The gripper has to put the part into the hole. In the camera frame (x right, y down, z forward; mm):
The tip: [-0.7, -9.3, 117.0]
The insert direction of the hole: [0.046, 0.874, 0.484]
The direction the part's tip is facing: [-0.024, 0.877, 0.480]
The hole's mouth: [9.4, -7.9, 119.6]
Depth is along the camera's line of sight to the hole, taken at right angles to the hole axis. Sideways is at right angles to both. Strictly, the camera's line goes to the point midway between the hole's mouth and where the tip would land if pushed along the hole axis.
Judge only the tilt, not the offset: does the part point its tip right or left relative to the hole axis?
left
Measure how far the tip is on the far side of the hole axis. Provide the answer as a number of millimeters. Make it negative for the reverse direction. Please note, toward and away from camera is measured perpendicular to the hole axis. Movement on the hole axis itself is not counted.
-1.8
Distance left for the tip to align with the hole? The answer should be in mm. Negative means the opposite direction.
-9.9
